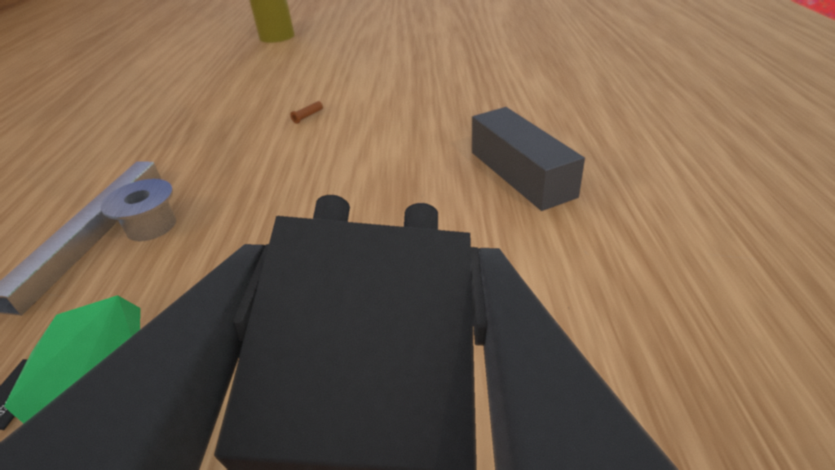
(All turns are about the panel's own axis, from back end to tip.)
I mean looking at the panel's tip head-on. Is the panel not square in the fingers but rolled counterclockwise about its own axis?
yes

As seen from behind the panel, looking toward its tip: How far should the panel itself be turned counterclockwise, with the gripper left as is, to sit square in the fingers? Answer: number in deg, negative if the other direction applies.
6

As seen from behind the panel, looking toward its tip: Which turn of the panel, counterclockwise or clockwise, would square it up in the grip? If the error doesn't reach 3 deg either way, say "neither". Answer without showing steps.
counterclockwise

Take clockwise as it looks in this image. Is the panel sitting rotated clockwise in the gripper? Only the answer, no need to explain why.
yes
